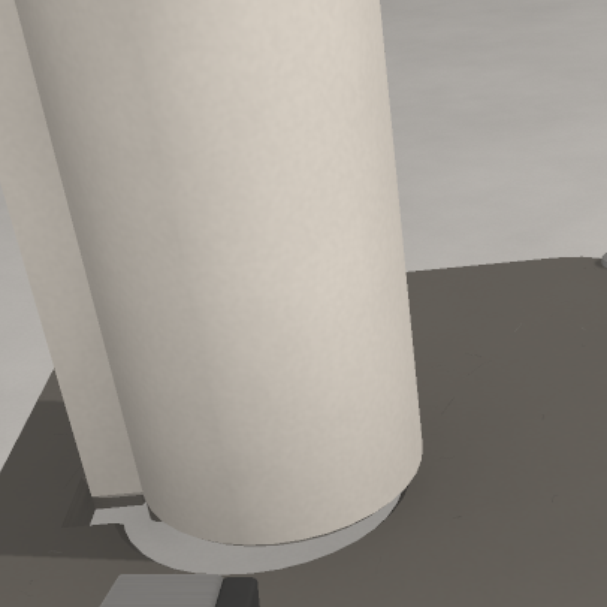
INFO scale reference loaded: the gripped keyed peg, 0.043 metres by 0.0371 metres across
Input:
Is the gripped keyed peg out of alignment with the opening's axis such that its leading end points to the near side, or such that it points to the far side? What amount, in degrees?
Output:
Far side, 1.4°

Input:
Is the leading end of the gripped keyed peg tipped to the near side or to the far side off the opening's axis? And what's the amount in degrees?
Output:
Far side, 1.4°

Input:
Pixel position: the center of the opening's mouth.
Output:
[263, 483]

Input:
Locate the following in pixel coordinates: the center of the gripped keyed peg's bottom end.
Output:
[284, 466]

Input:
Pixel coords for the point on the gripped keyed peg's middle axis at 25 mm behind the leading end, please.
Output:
[254, 295]

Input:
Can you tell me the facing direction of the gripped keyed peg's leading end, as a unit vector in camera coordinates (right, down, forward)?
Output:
[0.07, 0.84, 0.54]

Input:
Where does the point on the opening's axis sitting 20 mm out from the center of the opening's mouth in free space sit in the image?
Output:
[237, 349]

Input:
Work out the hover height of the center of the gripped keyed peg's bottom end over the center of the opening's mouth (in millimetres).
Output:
2 mm

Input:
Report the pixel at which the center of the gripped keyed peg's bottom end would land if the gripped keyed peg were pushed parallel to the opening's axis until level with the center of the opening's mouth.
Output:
[287, 480]

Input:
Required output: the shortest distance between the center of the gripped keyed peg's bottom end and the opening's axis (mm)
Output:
3 mm
